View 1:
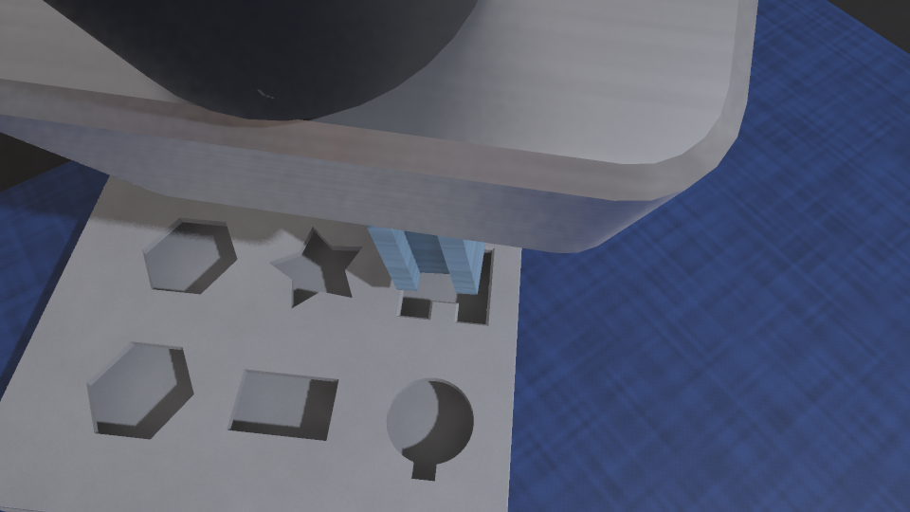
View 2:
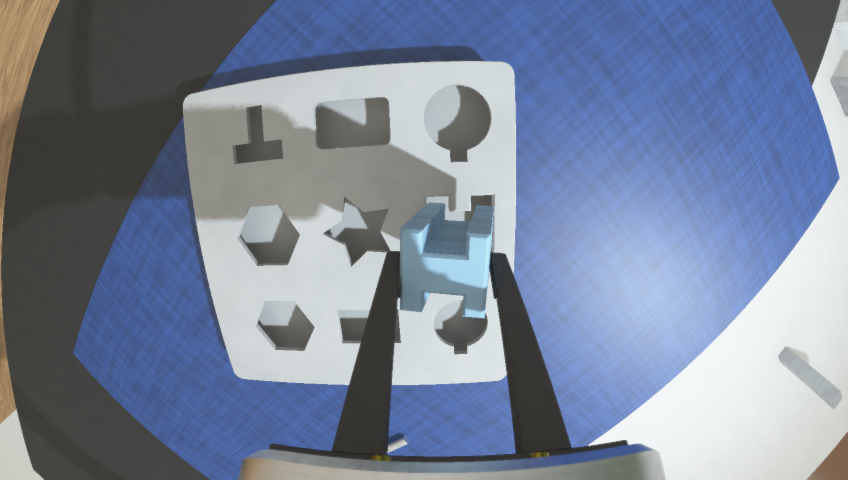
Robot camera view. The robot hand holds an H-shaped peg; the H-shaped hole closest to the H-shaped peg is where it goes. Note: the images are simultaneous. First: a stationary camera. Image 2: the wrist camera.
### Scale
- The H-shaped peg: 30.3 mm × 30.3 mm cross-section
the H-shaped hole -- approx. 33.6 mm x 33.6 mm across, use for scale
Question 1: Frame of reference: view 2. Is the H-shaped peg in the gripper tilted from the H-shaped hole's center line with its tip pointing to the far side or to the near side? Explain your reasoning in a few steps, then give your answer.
Tip at (459, 235)
50 mm back along its center line: (444, 271)
If it were straight, that would be at (472, 275)
The difference has a component of 11.1 px to the near side
At about 2.67 px/mm, that's 11.1 / 2.67 = 4.2 mm
Its tail end leans asin(4.2 / 50) = 5° that way, so its tip points to the far side
=> Far side

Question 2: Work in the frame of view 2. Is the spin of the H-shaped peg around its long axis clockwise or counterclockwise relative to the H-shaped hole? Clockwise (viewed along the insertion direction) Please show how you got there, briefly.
Across its tip, its midline runs from (430, 233) to (489, 237)
Matched to the H-shaped hole, that would run from (430, 234) to (489, 235)
So it's rolled about 3° clockwise
=> Clockwise

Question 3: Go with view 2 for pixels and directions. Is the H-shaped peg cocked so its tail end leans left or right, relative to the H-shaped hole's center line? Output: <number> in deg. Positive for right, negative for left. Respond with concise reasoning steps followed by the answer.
Tip at (459, 235)
50 mm back along its center line: (444, 271)
If it were straight, that would be at (472, 275)
The difference has a component of 24.9 px left
At about 2.88 px/mm, that's 24.9 / 2.88 = 8.6 mm
Its tail end leans asin(8.6 / 50) = 10° that way, so its tip points right
=> -10

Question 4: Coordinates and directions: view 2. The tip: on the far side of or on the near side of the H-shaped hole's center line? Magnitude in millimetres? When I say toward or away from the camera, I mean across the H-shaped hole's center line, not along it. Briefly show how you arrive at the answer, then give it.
View 2: tip at (459, 235), H-shaped hole at (460, 228)
View 1: tip at (443, 258), H-shaped hole at (447, 280)
Let g be the gap along the axis, d the offset away from view 2's camera, and s the offset to the right in view 2
s ≈ -1.3 mm
In view 2 it looks 3.0 mm out along the axis: 0.27 g + 0.96 d + 0.01 s = 3.0
In view 1 it looks 8.2 mm out along the axis: 0.47 g - 0.86 d + 0.18 s = 8.2
Solving: g = 15.6 mm, d = -1.3 mm
=> 1.3 mm to the near side
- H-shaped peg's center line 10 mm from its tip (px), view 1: (439, 244)
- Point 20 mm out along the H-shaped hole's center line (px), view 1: (448, 255)
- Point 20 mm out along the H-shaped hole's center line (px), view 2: (464, 239)
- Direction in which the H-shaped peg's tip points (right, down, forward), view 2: [0.19, -0.27, 0.94]
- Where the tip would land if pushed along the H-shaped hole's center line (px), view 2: (457, 227)
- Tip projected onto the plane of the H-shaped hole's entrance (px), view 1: (443, 278)

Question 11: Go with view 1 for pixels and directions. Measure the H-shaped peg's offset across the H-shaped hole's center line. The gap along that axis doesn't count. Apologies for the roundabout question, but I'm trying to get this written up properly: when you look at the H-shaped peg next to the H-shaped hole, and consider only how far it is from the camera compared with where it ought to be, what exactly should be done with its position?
Move it closer to the camera
